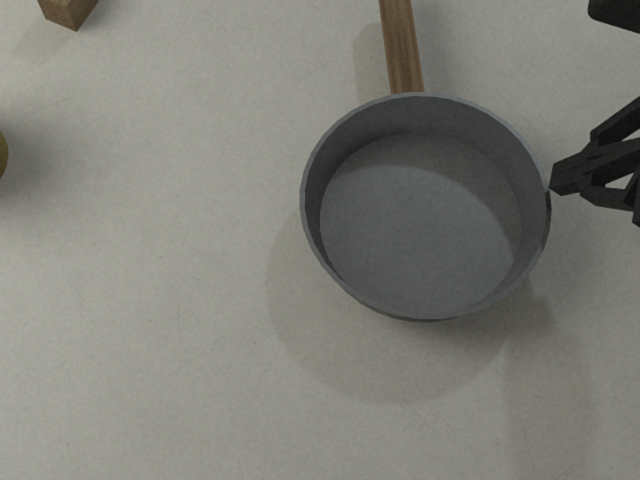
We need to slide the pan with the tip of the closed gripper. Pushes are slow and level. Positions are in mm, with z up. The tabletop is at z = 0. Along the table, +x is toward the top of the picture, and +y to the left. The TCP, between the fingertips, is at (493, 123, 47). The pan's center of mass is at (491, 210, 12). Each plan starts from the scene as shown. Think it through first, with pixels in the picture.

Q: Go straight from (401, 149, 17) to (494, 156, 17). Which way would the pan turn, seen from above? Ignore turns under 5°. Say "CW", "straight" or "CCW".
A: Center of mass: (419, 205)
Path: (521, 328) to (499, 198)
Looking along the push, its line passes 54 mm right of the center of mass.
Pushing on the right turns it counterclockwise.
Answer: CCW

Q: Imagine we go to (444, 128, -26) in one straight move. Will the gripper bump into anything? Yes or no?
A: Path of the gripper's tip: (557, 179) to (533, 288)
Height above the table: 47 mm to -26 mm
After 13 mm, a finger hits the pan at (551, 209).
Answer: Yes

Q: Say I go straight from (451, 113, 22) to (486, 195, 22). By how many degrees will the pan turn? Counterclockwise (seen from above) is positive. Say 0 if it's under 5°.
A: Center of mass: (419, 205)
Path: (569, 253) to (444, 206)
Looking along the push, its line passes 1 mm right of the center of mass.
That leaves almost no lever to turn it.
Answer: 0

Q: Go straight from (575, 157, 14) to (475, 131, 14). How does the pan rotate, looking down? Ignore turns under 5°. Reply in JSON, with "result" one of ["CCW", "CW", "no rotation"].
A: Center of mass: (419, 205)
Path: (488, 100) to (537, 225)
Looking along the push, its line passes 72 mm left of the center of mass.
Pushing on the left turns it clockwise.
Answer: {"result": "CW"}

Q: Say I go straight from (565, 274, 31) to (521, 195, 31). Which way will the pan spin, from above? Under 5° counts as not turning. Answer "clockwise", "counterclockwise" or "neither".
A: Center of mass: (419, 205)
Path: (327, 99) to (442, 153)
Looking along the push, its line passes 34 mm left of the center of mass.
Pushing on the left turns it clockwise.
Answer: clockwise
